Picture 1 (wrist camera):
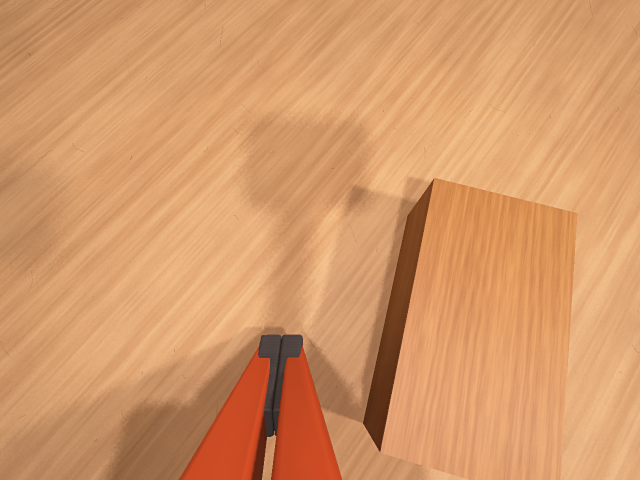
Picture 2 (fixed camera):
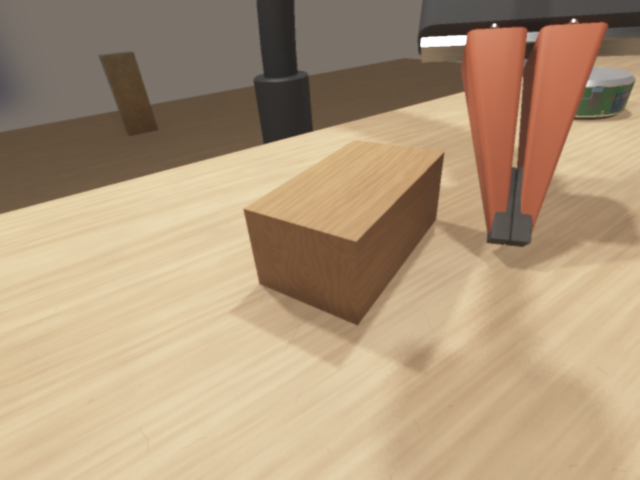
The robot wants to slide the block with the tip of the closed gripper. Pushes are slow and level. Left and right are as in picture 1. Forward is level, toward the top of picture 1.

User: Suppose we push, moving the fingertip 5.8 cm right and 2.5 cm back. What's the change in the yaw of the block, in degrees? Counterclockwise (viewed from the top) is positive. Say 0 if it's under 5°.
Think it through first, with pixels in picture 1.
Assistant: The push goes from (282, 346) to (425, 412).
In picture 1, it goes mostly right.
The center of mass is at (463, 324). Projected to the push's height, it's at (452, 326).
The push's line passes below the center of mass.
Pushing right, below the center of mass, turns it counterclockwise.
Answer: 32
